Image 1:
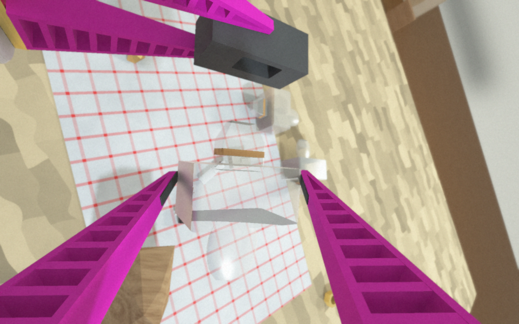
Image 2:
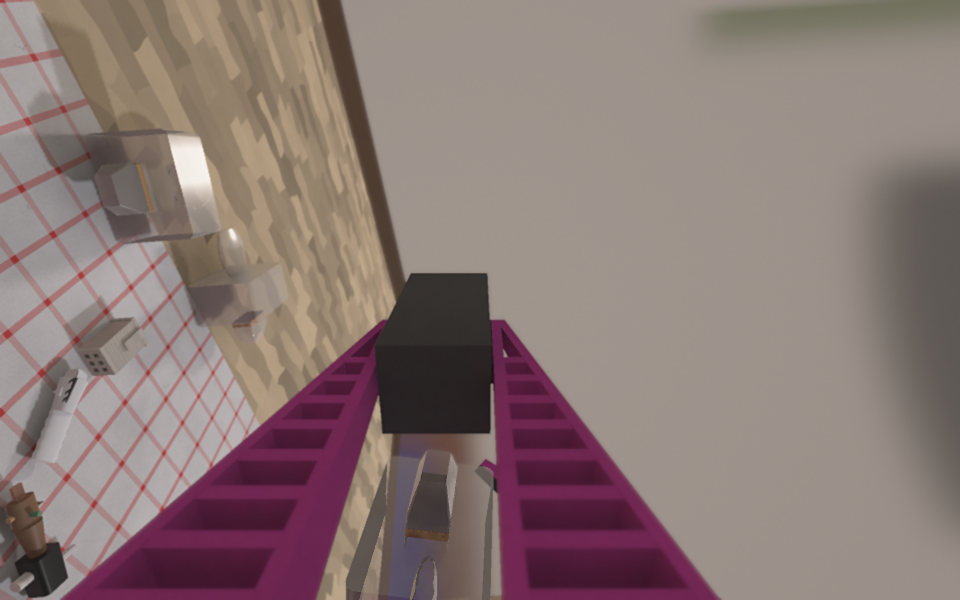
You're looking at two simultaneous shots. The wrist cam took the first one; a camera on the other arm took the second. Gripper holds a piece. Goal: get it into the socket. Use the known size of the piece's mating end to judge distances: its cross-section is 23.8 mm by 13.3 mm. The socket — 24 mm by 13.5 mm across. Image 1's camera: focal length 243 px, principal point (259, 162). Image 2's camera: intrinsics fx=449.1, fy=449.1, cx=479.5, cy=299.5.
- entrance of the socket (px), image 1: (257, 68)
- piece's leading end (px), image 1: (241, 122)
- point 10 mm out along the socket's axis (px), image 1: (256, 86)
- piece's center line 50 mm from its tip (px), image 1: (234, 217)
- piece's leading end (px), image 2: (436, 465)
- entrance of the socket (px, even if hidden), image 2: (452, 373)
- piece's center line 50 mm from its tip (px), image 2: (425, 578)
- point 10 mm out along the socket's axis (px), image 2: (453, 401)
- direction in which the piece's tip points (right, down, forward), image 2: [0.11, -0.93, -0.36]
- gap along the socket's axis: 29.2 mm
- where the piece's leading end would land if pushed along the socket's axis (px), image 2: (432, 383)
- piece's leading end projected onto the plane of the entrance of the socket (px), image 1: (242, 69)
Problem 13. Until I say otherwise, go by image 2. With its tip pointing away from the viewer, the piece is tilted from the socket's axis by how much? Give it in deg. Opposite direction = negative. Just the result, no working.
-1
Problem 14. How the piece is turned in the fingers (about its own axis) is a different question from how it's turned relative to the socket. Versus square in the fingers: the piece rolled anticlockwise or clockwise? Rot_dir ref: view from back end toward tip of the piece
clockwise
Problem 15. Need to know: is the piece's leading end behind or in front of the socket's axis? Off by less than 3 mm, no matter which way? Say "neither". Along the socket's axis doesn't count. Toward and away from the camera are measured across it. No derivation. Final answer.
in front
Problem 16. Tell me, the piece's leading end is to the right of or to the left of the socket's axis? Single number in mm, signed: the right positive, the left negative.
-5.9
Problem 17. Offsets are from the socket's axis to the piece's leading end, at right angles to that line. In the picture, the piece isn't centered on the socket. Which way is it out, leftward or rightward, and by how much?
Leftward, 5.9 mm
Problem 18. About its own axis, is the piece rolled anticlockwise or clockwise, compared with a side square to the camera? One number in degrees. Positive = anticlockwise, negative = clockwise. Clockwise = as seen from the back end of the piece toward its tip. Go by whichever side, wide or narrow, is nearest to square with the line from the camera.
4
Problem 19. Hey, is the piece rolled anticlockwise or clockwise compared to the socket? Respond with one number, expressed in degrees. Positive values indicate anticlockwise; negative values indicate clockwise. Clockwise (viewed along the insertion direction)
3
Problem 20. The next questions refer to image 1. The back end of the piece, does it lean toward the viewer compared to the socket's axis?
no
